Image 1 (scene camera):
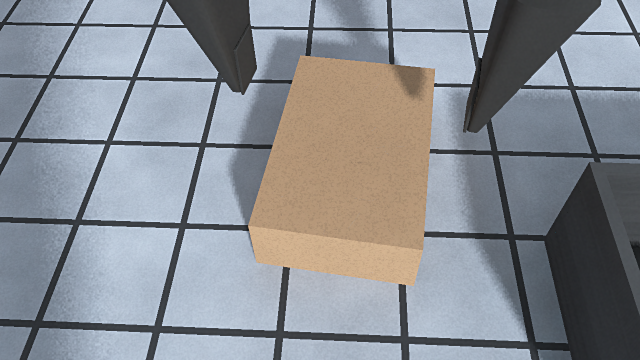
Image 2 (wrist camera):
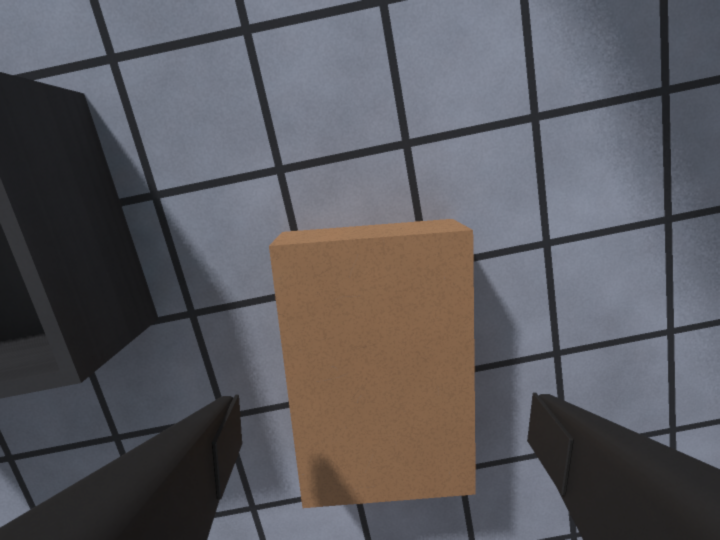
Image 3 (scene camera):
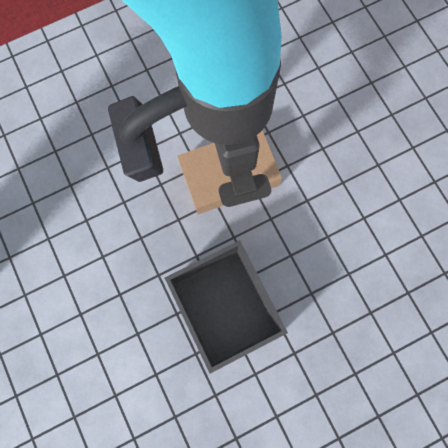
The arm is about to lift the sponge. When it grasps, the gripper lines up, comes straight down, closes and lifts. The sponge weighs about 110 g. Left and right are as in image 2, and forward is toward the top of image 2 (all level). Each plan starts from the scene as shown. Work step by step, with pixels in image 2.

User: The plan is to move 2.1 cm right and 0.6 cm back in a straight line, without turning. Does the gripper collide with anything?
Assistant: Path of the gripper's tip: (386, 418) to (461, 437)
Height above the table: 4.6 cm to 4.6 cm
Nothing is in the way.
Answer: No.

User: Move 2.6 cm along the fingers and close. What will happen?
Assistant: Open fingertips: (260, 373) and (497, 371)
Their height above the table: 2.0 cm
Way in: clear.
The fingers overlap it by 0.5 cm from their tips.
Width at the pads: 6.0 cm
Once gripped, the pads press on it about 5° from head-on.
Weight: about 110 g
Center of mass: (378, 362), 0.1 cm horizontally from the middle of where it's gripped
The pads can hold that.
Answer: It's held firmly, and lifts cleanly.

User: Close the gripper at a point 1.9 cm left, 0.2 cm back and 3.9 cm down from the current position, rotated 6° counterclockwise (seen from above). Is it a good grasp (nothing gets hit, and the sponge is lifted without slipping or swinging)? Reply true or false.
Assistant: Open fingertips: (214, 371) and (432, 349)
Their height above the table: 0.8 cm
Way in: a finger hits the sponge at (442, 351).
Answer: false

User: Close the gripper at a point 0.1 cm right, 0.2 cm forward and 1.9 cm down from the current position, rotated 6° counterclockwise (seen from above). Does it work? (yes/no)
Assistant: Open fingertips: (260, 391) and (509, 366)
Their height above the table: 2.8 cm
Way in: clear.
Between the pads: nothing. They close 0.2 cm short of it.
Answer: no

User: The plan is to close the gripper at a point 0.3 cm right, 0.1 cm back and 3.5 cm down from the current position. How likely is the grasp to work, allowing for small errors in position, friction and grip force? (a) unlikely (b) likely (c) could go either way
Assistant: Open fingertips: (274, 364) and (497, 363)
Their height above the table: 1.2 cm
Way in: clear.
The fingers overlap it by 1.4 cm from their tips.
Width at the pads: 6.0 cm
Once gripped, the pads press on it head-on.
Weight: about 110 g
Center of mass: (378, 362), 0.1 cm horizontally from the middle of where it's gripped
The pads can hold that.
Answer: b
